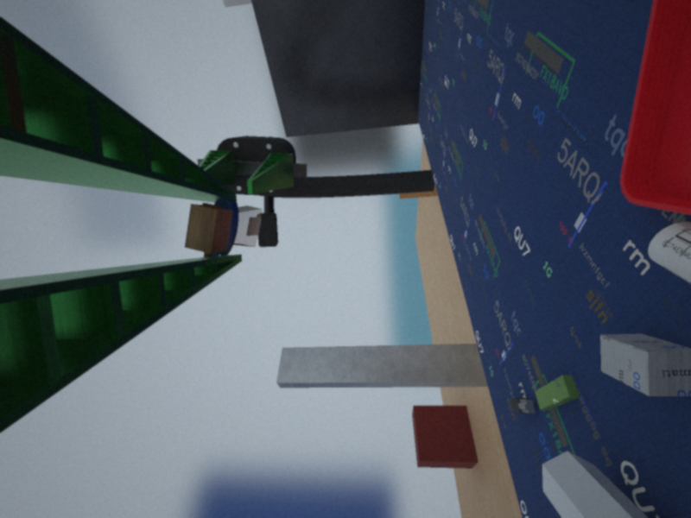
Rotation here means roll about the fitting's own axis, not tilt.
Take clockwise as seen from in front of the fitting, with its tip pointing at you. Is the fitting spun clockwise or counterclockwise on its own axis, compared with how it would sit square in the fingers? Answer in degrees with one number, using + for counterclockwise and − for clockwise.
16
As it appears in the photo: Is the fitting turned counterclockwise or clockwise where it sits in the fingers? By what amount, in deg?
16 deg clockwise
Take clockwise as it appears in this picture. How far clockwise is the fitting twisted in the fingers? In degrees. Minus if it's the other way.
16
